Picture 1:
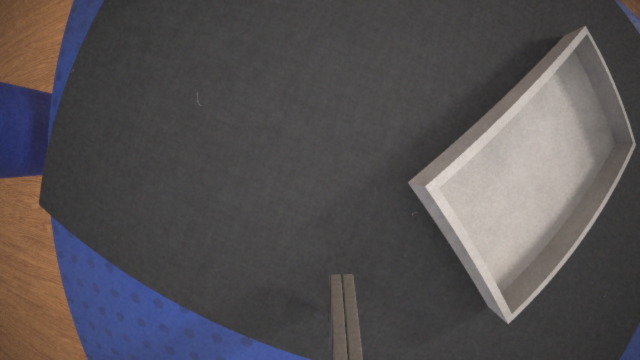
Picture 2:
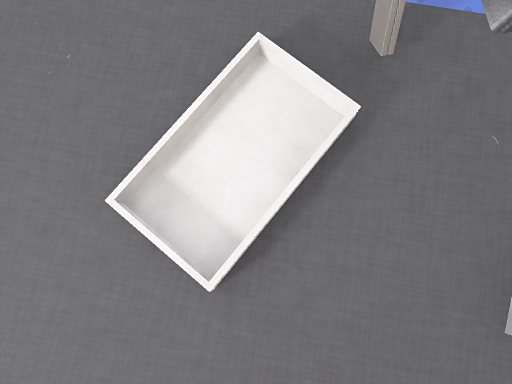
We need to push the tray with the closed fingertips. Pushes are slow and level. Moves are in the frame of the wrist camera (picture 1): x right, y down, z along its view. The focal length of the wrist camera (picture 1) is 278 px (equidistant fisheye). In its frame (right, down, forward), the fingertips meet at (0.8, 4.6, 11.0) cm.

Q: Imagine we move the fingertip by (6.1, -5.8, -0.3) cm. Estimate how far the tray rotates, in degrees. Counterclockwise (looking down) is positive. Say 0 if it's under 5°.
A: -14
